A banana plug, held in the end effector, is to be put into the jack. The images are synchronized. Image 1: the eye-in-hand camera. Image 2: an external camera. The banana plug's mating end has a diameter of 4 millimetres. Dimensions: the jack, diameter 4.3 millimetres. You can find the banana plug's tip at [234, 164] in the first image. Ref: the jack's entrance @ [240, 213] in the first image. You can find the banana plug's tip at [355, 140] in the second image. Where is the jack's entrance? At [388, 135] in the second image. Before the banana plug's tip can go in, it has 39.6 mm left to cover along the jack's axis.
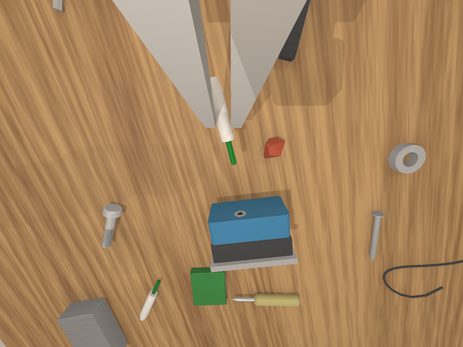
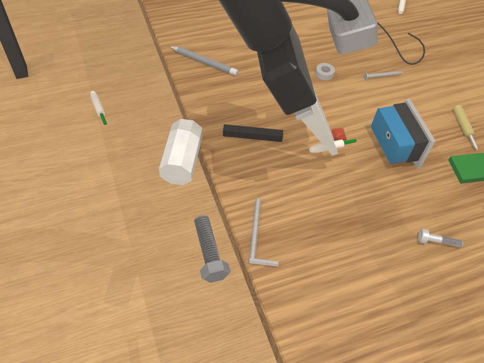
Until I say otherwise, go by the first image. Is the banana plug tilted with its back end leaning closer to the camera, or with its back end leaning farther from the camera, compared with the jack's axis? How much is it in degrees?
5° closer

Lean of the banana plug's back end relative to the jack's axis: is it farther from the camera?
no

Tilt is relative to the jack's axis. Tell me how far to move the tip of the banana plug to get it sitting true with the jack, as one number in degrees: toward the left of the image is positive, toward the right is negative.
7°

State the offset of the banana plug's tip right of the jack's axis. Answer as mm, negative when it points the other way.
0.1
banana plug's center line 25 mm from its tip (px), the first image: [225, 130]
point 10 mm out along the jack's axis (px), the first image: [238, 201]
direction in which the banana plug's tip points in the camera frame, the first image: [0.24, 0.90, 0.37]
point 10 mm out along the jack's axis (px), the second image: [380, 136]
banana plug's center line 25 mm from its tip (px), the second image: [336, 144]
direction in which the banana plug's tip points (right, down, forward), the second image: [0.93, -0.21, 0.31]
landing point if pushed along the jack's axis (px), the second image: [388, 135]
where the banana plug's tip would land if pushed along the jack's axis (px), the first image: [240, 213]
